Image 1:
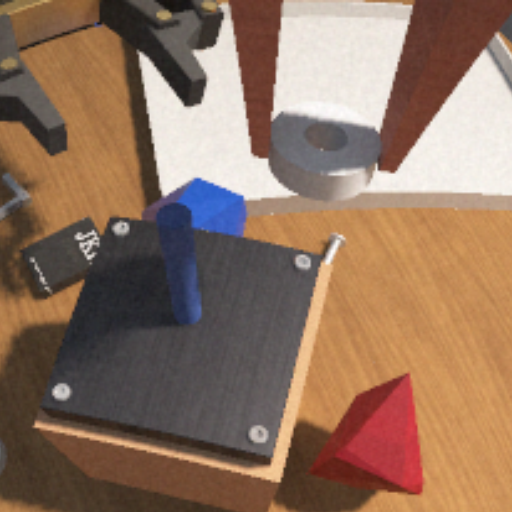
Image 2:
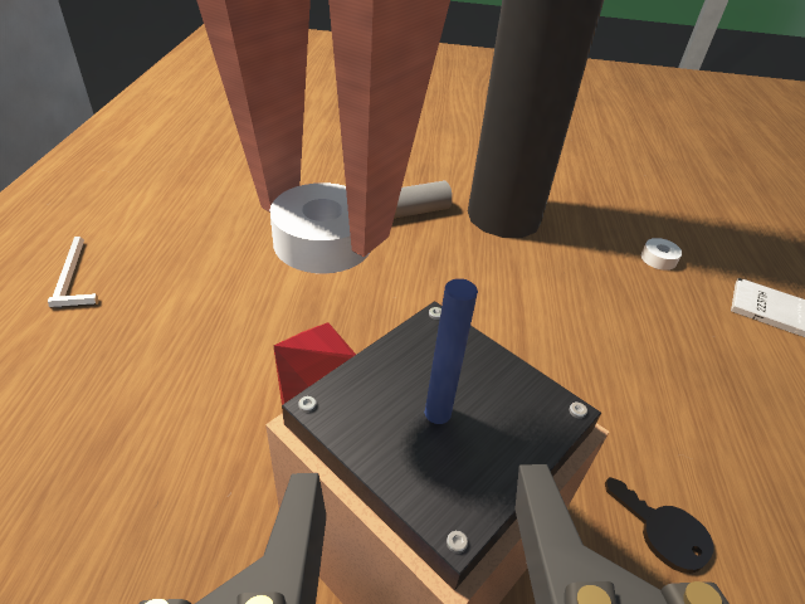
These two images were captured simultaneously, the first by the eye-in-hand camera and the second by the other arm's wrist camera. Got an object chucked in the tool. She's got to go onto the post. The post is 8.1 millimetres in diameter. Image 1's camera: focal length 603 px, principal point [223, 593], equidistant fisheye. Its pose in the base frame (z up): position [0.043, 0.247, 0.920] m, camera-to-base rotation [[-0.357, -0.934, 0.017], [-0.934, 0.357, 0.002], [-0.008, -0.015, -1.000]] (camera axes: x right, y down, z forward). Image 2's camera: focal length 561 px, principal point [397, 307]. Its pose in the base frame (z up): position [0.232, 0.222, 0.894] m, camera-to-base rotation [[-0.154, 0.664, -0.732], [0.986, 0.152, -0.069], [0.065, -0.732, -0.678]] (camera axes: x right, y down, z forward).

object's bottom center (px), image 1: [320, 163]
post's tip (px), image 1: [173, 214]
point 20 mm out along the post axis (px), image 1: [165, 158]
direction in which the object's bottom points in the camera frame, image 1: [0.01, 0.01, 1.00]
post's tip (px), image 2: [461, 287]
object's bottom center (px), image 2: [323, 243]
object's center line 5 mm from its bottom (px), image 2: [323, 225]
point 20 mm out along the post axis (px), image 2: [474, 218]
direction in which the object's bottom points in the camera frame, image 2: [-0.07, 0.73, 0.68]
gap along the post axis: 6 mm
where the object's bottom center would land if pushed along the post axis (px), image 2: [324, 264]
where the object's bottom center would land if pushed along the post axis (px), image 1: [317, 180]
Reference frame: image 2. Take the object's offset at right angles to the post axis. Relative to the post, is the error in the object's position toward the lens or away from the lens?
Away from the lens
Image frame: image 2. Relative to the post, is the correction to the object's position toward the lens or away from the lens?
Toward the lens
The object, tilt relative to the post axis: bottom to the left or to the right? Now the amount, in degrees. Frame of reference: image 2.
0.0°
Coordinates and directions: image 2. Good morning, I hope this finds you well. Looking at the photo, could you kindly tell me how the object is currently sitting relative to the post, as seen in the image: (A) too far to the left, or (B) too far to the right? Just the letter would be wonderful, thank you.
A
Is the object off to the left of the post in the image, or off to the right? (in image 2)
It's off to the left.
